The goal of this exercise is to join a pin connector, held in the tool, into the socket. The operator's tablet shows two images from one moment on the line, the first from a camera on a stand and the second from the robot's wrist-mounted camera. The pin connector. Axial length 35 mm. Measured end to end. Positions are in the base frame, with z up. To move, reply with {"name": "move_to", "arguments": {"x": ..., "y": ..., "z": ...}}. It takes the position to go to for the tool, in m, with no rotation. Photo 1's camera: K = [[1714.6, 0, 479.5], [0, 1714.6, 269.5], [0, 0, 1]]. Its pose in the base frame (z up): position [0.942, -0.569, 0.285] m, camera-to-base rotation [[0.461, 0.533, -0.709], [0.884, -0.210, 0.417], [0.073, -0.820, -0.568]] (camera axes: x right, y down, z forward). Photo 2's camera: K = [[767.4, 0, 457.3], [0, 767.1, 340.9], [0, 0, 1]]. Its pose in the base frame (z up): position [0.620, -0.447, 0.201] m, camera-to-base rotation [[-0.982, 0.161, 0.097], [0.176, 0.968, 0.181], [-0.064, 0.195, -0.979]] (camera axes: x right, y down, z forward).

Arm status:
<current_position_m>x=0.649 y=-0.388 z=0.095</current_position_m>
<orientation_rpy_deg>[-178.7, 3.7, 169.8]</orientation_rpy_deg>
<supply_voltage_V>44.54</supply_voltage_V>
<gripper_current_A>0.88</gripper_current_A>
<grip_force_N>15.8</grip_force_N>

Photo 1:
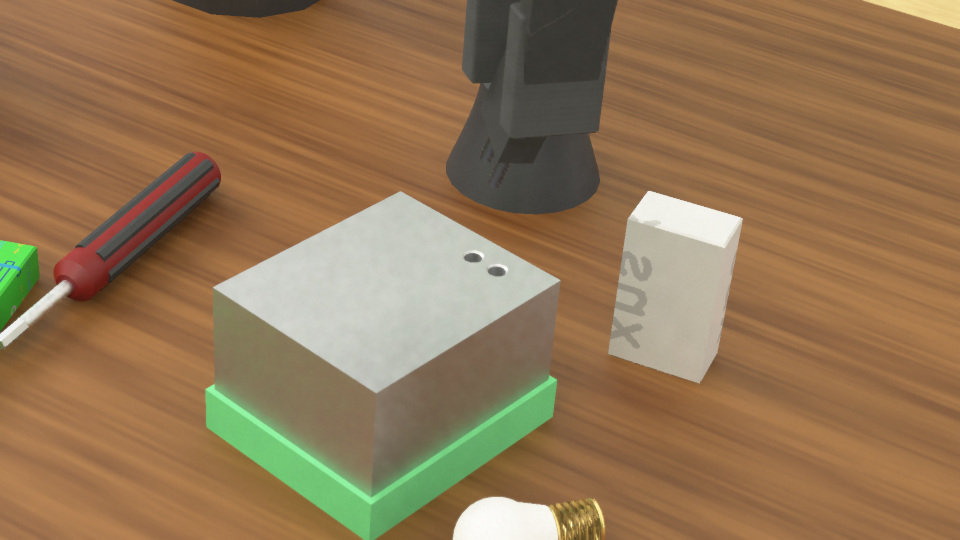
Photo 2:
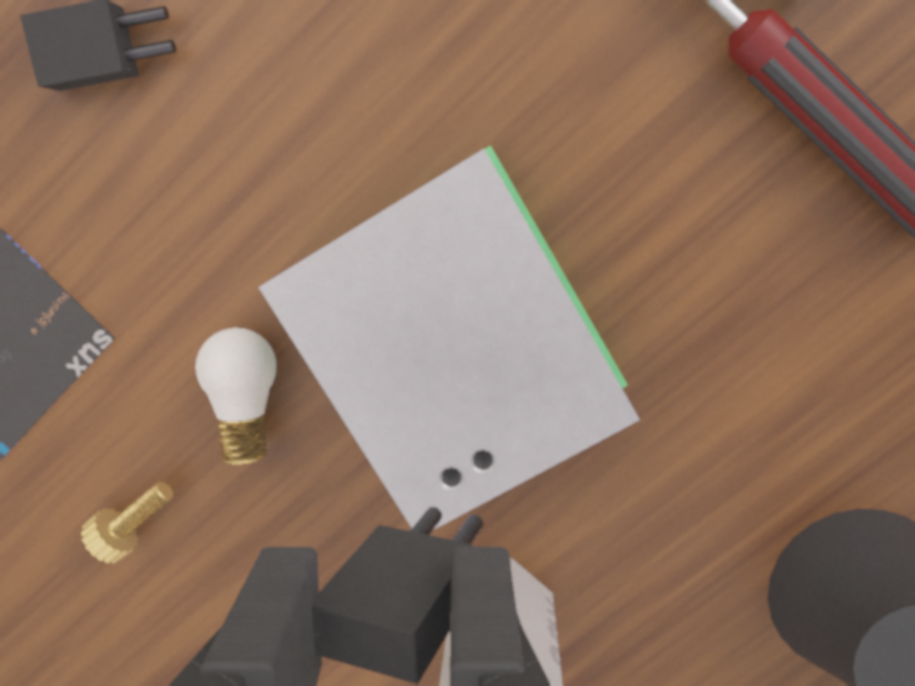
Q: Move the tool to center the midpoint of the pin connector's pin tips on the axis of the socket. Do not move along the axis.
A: {"name": "move_to", "arguments": {"x": 0.648, "y": -0.387, "z": 0.095}}
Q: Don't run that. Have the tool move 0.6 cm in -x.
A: {"name": "move_to", "arguments": {"x": 0.643, "y": -0.388, "z": 0.095}}
